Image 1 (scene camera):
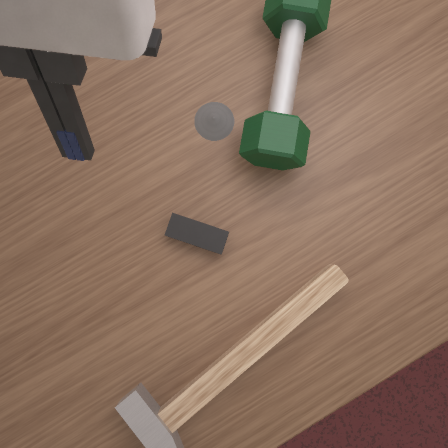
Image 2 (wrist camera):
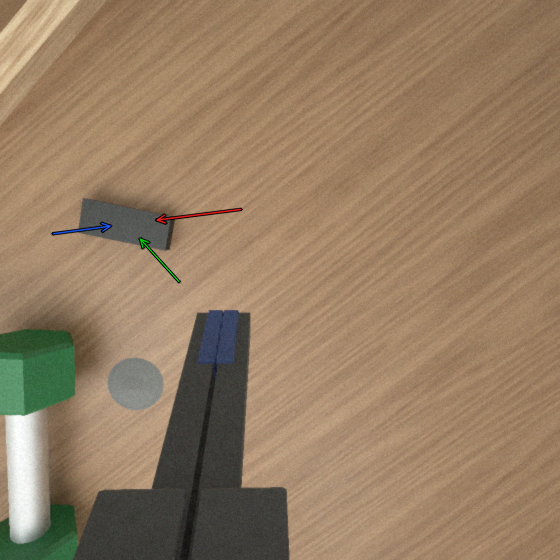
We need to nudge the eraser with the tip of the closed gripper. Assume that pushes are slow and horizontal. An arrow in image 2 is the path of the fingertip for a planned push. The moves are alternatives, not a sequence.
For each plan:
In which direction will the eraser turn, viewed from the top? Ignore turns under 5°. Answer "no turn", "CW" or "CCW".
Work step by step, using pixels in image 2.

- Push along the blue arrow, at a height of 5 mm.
Center of mass: [127, 224]
Path: [52, 233] to [109, 226]
Looking along the push, its line passes 1 mm left of the center of mass.
That leaves almost no lever to turn it.
Answer: no turn

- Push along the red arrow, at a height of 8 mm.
Center of mass: [127, 224]
Path: [241, 209] to [157, 220]
Looking along the push, its line passes 1 mm right of the center of mass.
That leaves almost no lever to turn it.
Answer: no turn
